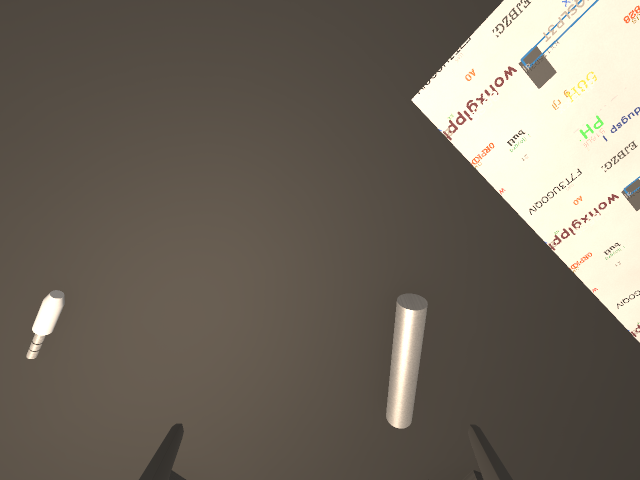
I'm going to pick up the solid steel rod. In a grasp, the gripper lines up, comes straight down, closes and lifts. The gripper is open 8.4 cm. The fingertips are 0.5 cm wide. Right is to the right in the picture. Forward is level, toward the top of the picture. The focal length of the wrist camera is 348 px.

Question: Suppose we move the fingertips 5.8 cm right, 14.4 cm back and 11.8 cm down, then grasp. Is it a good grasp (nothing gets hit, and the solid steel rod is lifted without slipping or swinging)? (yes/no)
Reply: no

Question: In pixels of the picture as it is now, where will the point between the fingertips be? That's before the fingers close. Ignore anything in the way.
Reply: (398, 422)

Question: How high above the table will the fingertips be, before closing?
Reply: 1.2 cm
